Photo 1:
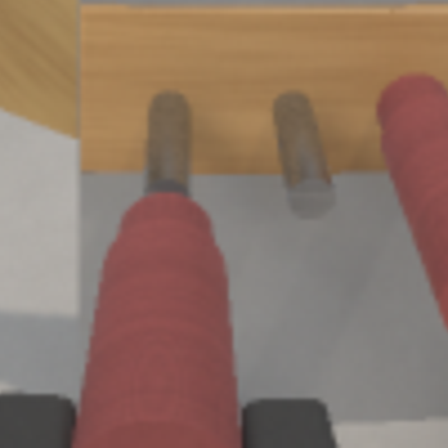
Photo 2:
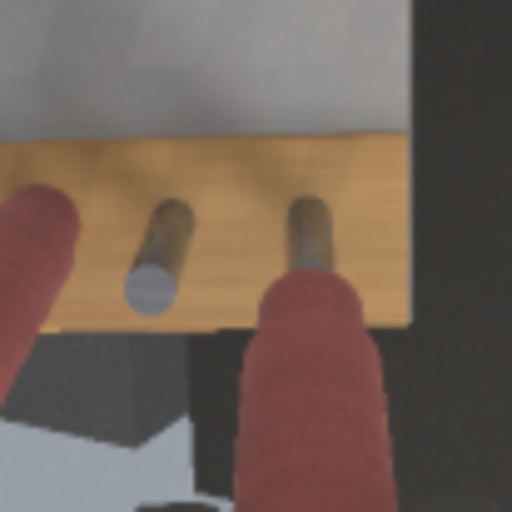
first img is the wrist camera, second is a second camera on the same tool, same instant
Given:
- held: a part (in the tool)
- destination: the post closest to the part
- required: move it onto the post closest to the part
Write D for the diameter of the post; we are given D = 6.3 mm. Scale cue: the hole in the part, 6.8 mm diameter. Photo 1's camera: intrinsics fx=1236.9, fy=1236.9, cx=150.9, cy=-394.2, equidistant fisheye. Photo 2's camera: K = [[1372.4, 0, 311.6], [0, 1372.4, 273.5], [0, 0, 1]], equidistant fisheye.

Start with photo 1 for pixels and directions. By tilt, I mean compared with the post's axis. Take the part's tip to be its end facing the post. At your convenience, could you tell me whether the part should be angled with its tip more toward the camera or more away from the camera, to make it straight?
Toward
